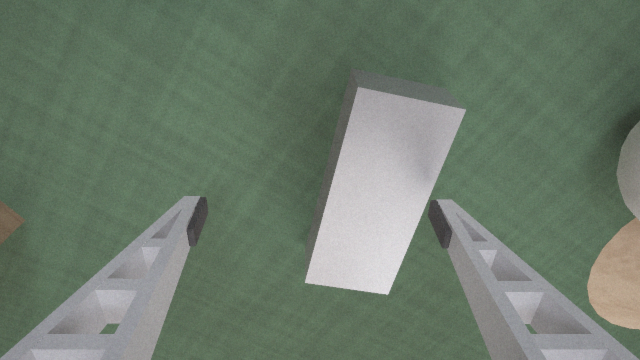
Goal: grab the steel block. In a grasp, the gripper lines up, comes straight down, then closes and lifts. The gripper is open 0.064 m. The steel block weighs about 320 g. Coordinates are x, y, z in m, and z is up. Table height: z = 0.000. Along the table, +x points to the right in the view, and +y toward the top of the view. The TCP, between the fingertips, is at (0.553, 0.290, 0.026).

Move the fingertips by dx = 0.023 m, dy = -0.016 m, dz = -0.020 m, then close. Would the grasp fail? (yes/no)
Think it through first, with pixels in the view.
Open fingertips: (291, 209) and (470, 211)
Their height above the table: 0.006 m
Way in: clear.
The fingers overlap it by 0.013 m from their tips.
Width at the pads: 0.030 m
Once gripped, the pads press on it about 5° from head-on.
Weight: about 320 g
Center of mass: (371, 191), 0.010 m horizontally from the middle of where it's gripped
The pads can hold that.
Answer: no
